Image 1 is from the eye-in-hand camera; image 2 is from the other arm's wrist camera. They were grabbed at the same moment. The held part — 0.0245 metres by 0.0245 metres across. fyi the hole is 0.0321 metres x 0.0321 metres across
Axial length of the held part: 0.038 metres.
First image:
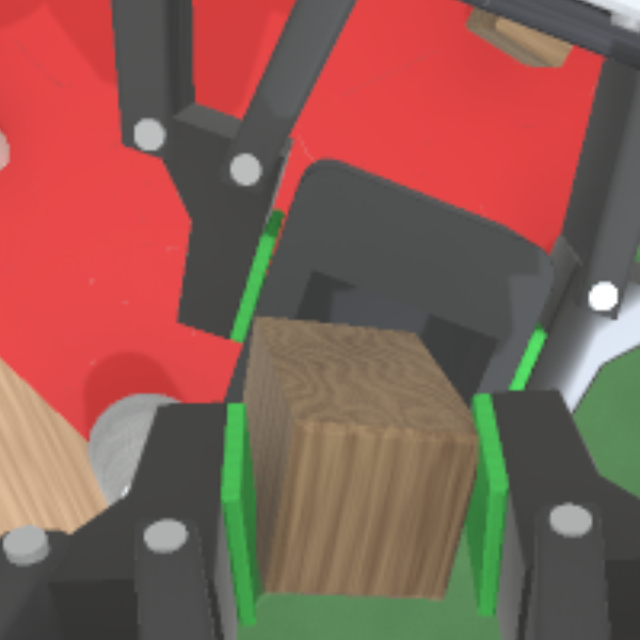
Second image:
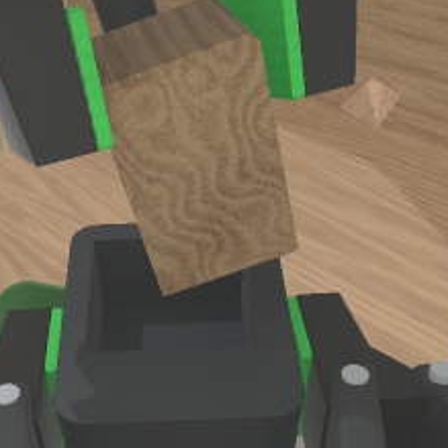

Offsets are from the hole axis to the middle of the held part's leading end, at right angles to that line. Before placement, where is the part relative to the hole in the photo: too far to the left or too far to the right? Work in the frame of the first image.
It's too far to the left.
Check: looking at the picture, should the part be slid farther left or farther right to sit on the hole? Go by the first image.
Farther right
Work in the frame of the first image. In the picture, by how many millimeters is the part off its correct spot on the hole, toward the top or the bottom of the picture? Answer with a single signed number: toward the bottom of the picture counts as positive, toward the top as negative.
-2.8 mm
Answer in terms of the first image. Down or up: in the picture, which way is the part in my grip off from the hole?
up
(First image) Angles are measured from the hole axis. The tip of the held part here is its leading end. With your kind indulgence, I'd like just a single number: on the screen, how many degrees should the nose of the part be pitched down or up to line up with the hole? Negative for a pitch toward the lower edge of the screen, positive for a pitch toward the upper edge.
-10°
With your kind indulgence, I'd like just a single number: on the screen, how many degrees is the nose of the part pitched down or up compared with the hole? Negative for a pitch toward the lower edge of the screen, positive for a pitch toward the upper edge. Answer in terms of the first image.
+10°
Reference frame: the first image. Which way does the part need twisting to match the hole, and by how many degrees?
Clockwise, 11°
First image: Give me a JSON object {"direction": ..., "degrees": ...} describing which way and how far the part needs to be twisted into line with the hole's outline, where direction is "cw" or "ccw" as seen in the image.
{"direction": "cw", "degrees": 11}
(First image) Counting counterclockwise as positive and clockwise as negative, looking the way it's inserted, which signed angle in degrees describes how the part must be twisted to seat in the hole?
-11°
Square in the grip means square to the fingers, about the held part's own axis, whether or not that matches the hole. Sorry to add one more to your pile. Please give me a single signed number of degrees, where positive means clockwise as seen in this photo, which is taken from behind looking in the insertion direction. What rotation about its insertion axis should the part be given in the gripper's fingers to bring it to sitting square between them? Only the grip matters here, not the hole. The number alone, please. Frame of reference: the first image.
-12
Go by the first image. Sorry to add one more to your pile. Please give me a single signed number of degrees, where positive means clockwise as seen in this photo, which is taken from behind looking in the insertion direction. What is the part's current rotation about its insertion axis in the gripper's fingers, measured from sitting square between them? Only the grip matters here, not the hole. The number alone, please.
12
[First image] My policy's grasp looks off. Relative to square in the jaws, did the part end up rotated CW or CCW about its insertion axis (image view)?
CW
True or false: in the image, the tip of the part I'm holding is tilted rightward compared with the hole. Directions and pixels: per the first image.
False
